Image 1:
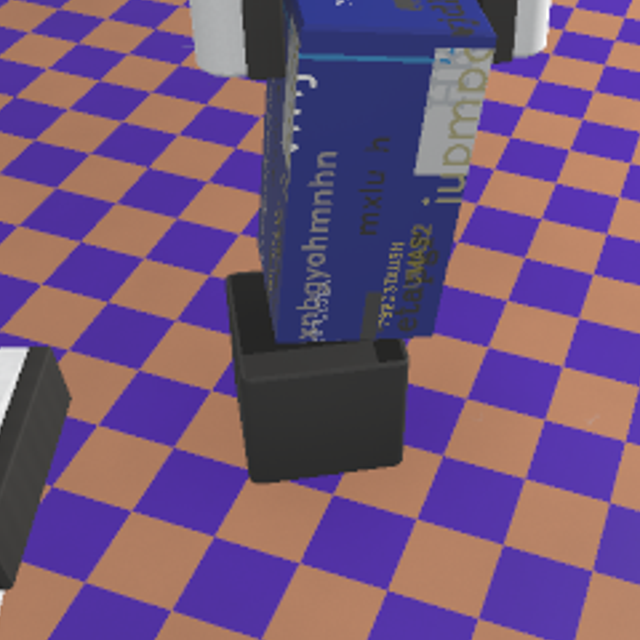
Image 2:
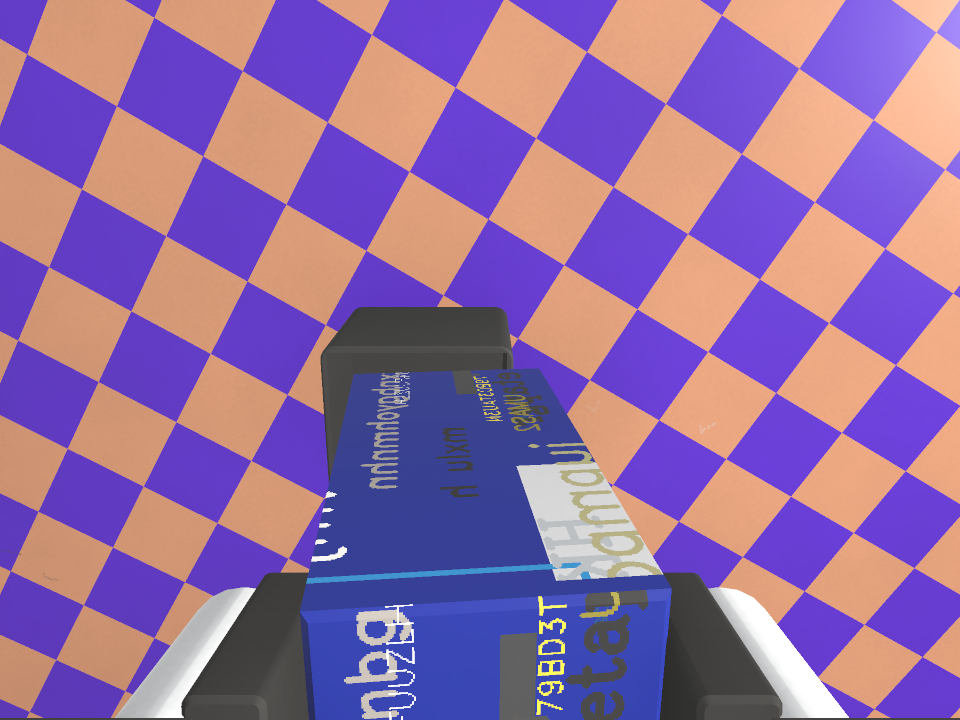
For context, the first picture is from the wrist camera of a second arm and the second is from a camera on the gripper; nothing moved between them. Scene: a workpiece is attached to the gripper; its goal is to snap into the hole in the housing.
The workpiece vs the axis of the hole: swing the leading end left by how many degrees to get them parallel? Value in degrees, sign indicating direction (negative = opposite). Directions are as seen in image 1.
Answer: -6
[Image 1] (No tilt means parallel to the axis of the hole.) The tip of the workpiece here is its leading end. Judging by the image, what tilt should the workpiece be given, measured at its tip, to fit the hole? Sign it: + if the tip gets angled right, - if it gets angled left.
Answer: 6°
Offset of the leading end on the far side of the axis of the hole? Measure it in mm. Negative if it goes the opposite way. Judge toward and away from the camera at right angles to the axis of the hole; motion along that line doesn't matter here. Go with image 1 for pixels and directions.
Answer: 0.2
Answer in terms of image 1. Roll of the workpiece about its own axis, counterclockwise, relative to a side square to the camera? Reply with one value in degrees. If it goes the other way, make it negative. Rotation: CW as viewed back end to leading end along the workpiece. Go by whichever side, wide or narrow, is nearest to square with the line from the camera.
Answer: 15
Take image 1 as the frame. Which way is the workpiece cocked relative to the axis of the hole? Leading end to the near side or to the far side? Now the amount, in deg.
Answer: Near side, 1 degree
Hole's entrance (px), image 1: (314, 316)
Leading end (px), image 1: (341, 291)
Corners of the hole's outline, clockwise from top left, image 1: (229, 275), (374, 261), (404, 359), (245, 378)
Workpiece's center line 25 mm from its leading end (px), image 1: (354, 198)
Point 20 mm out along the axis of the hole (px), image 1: (312, 246)
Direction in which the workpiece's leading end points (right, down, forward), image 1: [-0.14, 0.71, 0.69]
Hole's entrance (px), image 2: (418, 436)
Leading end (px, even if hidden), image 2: (448, 454)
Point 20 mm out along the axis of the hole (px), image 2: (409, 481)
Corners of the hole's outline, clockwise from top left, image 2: (326, 352), (506, 352), (505, 514), (336, 514)
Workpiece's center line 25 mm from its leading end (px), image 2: (457, 520)
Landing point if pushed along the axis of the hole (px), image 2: (450, 439)
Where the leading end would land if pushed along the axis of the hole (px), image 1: (341, 315)
